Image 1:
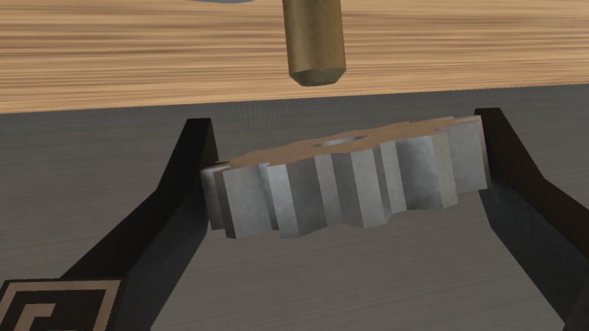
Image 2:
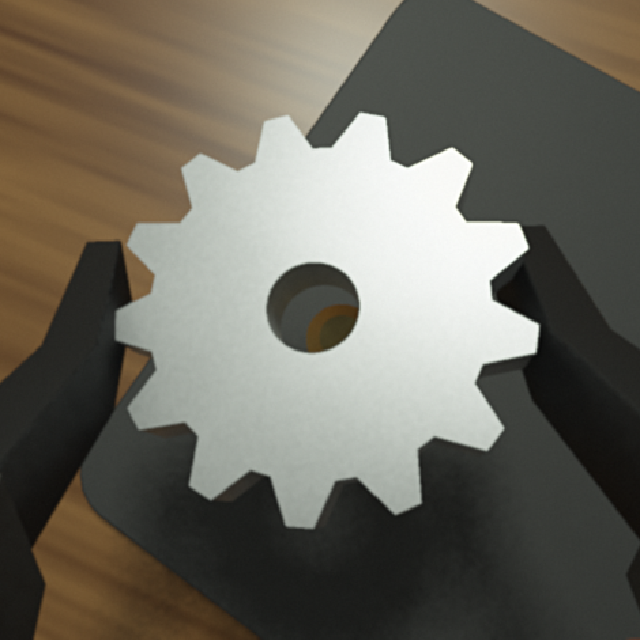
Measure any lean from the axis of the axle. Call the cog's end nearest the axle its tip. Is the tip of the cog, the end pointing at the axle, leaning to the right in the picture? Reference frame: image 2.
Yes

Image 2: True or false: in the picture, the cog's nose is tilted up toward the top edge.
False

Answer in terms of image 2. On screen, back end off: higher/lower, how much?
Higher, 4.6°

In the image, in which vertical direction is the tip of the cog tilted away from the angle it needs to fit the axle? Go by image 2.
Down

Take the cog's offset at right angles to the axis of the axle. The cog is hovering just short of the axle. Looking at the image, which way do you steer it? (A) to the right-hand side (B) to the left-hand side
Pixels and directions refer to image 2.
A

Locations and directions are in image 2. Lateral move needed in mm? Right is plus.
3 mm

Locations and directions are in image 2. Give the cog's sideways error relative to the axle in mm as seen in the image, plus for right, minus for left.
-3 mm
